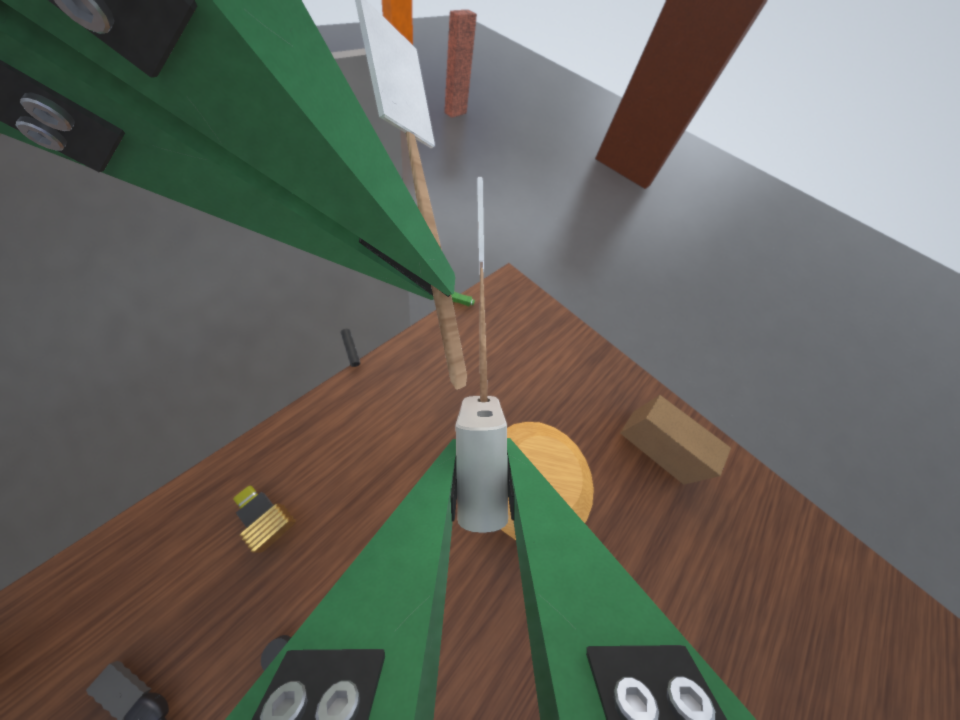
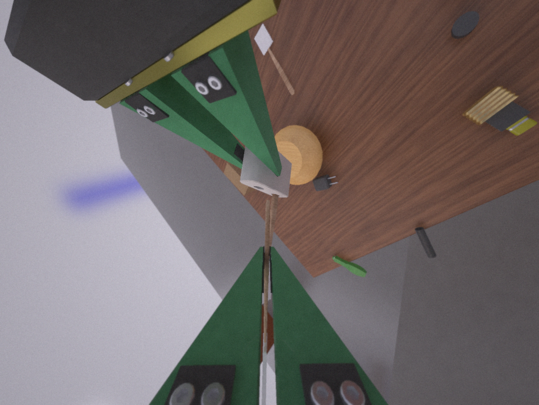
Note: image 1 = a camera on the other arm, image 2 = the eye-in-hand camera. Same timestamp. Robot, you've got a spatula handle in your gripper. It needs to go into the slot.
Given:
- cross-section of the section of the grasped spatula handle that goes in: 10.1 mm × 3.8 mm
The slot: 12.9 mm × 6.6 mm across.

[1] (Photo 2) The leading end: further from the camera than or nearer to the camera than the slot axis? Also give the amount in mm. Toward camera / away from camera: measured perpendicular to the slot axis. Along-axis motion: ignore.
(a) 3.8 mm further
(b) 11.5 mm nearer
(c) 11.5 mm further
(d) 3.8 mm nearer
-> d
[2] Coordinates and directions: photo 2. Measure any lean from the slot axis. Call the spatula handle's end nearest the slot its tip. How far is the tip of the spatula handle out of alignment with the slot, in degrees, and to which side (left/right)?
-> 6 degrees, left
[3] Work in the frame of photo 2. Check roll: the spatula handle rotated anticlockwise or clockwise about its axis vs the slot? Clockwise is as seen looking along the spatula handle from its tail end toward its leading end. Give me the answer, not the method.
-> Clockwise
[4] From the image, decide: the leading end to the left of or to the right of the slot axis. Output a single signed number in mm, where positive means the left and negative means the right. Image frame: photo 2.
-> -9.6
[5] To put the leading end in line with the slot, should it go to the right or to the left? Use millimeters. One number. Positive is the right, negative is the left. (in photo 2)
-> -9.6
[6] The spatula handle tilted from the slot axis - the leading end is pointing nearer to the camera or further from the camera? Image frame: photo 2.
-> Further
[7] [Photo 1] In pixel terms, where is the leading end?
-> (460, 387)
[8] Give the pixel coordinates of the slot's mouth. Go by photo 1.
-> (484, 413)
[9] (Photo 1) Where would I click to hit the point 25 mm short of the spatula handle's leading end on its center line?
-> (449, 330)
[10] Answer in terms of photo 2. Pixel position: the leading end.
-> (268, 200)
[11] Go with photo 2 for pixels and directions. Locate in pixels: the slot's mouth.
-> (259, 187)
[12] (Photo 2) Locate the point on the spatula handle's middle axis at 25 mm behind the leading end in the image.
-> (267, 229)
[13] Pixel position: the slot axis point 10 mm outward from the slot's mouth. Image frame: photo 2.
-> (257, 198)
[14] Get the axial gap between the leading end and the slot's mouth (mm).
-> 11.2
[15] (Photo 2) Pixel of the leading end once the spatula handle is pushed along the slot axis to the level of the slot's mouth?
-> (269, 188)
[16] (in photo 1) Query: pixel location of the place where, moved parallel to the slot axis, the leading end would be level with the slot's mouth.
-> (461, 413)
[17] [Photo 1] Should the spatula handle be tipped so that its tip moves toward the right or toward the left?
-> Its tip should move toward the left.
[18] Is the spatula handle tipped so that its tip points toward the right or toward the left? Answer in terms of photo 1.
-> Its tip points toward the right.
